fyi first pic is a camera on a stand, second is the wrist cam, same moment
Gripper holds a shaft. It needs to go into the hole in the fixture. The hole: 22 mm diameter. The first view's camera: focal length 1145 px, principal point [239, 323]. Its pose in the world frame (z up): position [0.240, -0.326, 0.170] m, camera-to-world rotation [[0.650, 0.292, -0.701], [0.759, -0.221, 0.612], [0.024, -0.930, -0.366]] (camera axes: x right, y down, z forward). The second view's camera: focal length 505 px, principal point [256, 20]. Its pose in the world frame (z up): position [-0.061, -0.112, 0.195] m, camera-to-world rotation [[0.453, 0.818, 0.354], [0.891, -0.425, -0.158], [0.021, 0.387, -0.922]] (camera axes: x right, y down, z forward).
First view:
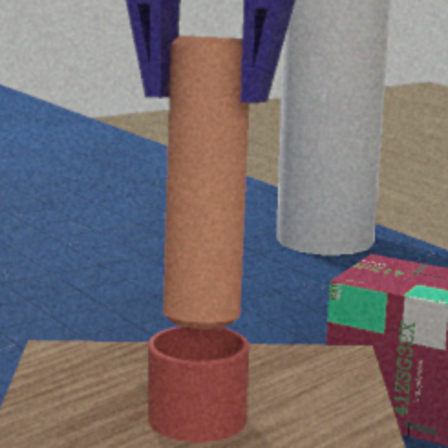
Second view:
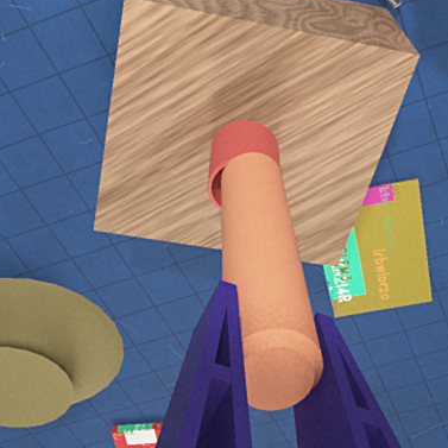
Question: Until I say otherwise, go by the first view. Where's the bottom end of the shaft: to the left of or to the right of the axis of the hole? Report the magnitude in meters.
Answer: Right, 0.0006 m

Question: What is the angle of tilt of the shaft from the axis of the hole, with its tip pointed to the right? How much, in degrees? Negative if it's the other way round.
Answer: -1.3

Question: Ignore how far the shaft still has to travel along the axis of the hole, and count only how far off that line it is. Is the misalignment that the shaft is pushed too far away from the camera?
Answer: Yes

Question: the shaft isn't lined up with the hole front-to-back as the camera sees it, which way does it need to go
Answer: forward, toward the camera

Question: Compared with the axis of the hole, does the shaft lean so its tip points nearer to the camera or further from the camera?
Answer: Nearer
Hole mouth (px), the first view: [198, 343]
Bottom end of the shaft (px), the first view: [201, 321]
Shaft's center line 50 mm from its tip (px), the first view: [208, 116]
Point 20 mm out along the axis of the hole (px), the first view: [199, 264]
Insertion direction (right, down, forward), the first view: [-0.02, 0.93, 0.37]
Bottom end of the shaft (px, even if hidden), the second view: [251, 176]
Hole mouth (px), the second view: [244, 188]
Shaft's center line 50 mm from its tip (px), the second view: [265, 301]
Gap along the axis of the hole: 0.0027 m
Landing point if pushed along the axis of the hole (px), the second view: [251, 170]
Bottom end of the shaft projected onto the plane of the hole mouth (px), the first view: [201, 331]

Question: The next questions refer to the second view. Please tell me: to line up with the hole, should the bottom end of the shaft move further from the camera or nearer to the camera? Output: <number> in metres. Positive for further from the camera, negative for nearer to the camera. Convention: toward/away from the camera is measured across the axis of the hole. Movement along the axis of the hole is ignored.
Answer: 0.0072

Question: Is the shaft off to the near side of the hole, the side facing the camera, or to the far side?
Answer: near

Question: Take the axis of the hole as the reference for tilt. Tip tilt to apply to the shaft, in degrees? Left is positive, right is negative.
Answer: -3.0°

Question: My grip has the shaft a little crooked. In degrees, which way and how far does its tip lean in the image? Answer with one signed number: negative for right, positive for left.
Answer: 3.0°
